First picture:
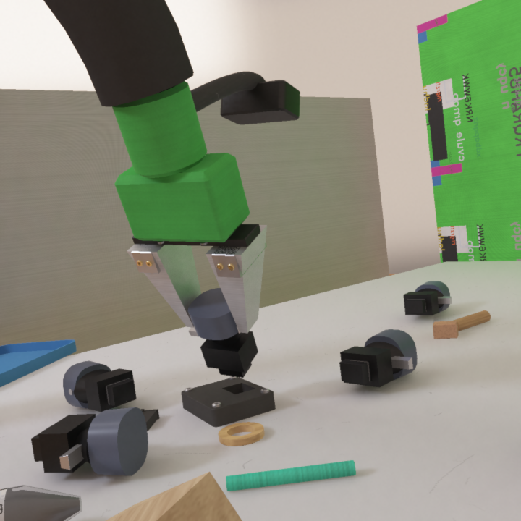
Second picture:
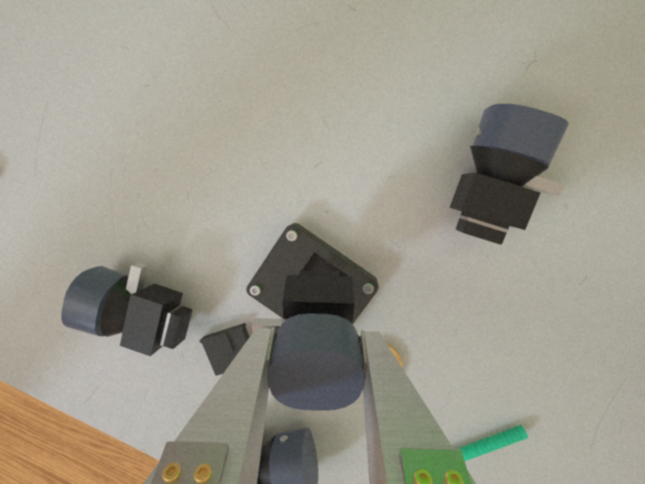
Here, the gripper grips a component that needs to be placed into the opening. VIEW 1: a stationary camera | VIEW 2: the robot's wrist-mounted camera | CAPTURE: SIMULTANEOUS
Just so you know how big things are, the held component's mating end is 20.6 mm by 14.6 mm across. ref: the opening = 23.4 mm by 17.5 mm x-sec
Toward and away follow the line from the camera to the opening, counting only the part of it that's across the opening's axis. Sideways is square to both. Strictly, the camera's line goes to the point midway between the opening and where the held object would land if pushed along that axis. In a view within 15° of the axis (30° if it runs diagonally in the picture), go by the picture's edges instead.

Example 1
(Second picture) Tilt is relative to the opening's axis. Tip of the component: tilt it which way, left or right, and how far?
14° to the right
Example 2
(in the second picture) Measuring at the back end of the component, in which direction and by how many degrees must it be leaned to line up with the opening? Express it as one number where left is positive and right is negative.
+14°
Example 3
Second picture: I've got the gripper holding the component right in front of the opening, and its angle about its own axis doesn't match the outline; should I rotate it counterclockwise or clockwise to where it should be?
Rotate it 31° clockwise.
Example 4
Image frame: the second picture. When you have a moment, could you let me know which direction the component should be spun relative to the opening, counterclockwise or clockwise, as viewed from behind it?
Clockwise
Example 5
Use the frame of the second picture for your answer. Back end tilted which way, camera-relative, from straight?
Away from the camera.
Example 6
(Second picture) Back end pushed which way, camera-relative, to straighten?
Toward the camera.
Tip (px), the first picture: [236, 370]
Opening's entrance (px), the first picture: [238, 388]
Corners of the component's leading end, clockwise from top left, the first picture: [229, 362], [251, 365], [243, 377], [220, 374]
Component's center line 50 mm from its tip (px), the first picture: [219, 316]
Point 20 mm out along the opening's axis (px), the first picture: [235, 362]
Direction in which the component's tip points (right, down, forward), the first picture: [0.22, 0.85, 0.47]
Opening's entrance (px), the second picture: [322, 275]
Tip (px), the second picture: [319, 281]
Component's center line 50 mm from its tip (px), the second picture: [316, 356]
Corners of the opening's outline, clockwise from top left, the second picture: [314, 251], [348, 275], [330, 299], [297, 276]
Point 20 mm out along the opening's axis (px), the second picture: [318, 285]
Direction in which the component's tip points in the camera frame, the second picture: [0.01, -0.54, 0.84]
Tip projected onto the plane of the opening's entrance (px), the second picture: [322, 275]
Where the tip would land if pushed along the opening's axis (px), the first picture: [238, 388]
